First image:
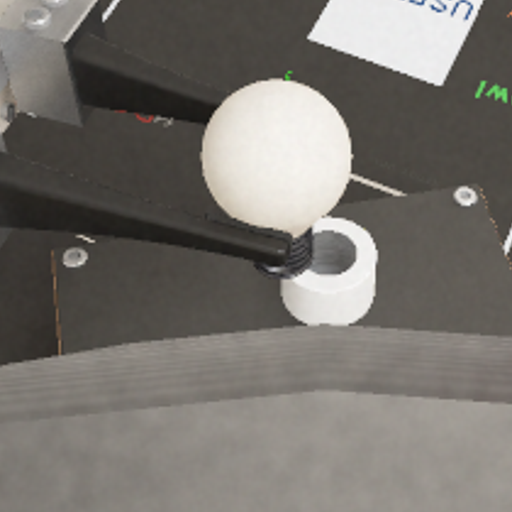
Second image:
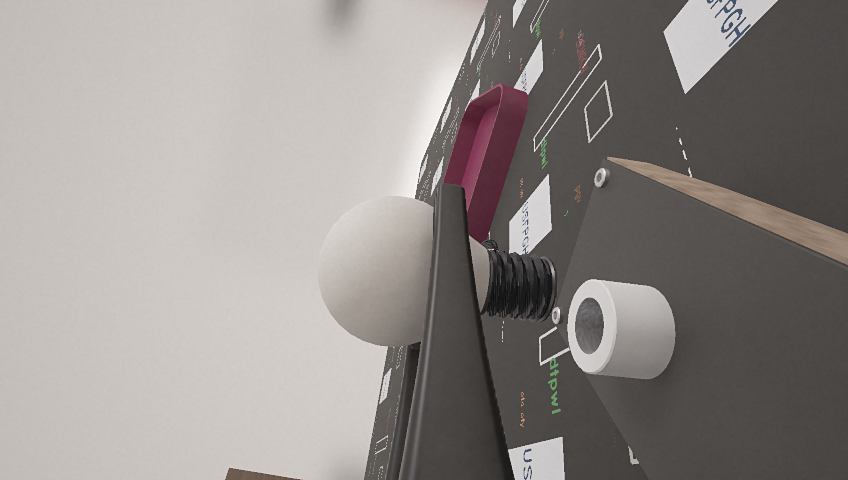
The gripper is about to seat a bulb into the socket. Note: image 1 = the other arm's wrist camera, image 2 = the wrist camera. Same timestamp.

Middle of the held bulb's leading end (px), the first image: [282, 256]
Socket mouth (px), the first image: [328, 252]
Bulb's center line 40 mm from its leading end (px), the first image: [275, 125]
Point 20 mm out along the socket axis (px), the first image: [328, 197]
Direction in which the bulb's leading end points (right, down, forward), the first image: [0.00, 0.58, 0.81]
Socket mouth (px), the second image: [588, 325]
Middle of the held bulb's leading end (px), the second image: [544, 289]
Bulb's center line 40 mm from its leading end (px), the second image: [350, 264]
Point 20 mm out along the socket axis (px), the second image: [513, 317]
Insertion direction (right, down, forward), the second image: [0.99, 0.12, 0.11]
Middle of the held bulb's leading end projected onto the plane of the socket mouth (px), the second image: [637, 300]
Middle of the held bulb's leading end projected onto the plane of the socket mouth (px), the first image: [285, 312]
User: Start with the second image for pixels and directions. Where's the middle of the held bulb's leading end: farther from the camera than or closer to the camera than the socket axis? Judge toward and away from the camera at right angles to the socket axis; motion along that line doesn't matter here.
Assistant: Closer
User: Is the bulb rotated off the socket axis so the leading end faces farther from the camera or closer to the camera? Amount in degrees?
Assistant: Farther, 1 deg
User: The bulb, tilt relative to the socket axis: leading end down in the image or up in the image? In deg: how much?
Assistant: Down, 1 deg
